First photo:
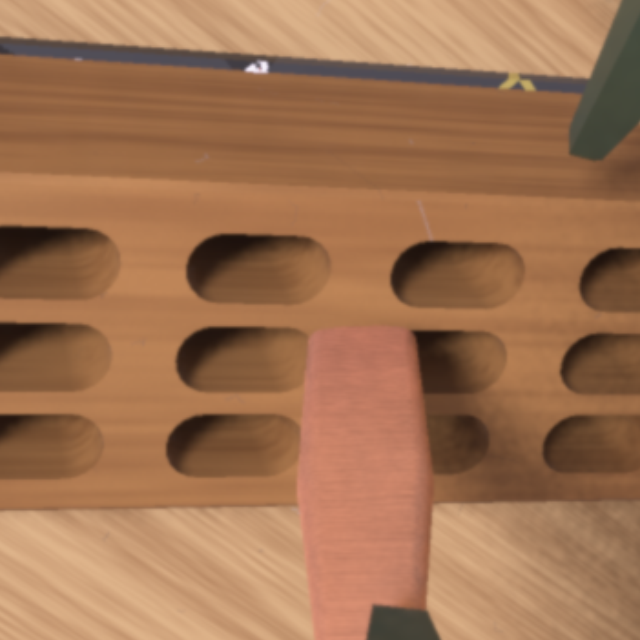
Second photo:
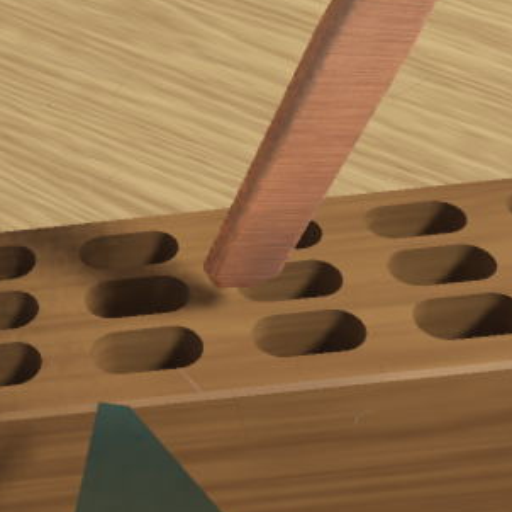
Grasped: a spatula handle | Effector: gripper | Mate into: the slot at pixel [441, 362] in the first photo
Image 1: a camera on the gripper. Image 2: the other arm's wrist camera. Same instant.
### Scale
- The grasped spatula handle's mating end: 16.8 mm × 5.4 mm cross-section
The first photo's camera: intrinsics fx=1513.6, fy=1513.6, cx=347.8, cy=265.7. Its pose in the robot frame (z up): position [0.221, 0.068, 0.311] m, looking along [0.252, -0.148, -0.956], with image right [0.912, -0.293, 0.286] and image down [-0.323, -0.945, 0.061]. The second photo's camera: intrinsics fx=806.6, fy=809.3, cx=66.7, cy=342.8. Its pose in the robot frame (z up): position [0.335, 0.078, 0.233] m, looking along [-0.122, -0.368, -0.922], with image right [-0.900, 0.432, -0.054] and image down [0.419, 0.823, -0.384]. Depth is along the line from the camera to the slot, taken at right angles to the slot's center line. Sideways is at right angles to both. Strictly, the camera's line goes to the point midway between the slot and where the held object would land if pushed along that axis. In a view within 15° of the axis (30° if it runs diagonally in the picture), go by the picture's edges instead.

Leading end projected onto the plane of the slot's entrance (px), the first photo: x=344, y=304
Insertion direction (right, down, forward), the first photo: [-0.25, -0.41, 0.88]

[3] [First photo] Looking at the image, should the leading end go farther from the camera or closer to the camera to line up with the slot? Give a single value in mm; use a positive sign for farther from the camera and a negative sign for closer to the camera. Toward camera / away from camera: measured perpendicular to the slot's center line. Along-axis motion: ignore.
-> 20

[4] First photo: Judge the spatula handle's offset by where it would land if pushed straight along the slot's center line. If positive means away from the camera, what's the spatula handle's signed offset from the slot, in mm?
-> -20 mm
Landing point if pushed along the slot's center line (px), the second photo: x=231, y=320
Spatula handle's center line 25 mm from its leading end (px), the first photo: x=363, y=393
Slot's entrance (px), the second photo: x=137, y=296

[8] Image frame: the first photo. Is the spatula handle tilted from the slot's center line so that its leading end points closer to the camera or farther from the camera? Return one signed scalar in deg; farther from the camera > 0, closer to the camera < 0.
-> 15

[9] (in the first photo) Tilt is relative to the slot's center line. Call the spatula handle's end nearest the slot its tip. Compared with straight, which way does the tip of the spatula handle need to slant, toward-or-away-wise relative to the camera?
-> Toward the camera

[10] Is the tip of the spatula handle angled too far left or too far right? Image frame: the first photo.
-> Too far right

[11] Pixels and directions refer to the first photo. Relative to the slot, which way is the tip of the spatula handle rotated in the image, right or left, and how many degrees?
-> Right, 8 degrees

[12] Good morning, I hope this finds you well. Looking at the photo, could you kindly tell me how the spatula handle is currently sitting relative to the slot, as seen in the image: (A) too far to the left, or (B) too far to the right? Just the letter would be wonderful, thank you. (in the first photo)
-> A

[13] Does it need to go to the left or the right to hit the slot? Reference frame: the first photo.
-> right

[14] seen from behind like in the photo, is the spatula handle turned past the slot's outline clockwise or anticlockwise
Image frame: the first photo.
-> anticlockwise

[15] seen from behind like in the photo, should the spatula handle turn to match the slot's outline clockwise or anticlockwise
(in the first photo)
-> clockwise
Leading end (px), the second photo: x=234, y=281
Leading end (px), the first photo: x=361, y=335

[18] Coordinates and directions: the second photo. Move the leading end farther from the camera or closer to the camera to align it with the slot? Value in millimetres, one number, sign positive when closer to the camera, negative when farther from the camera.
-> -7
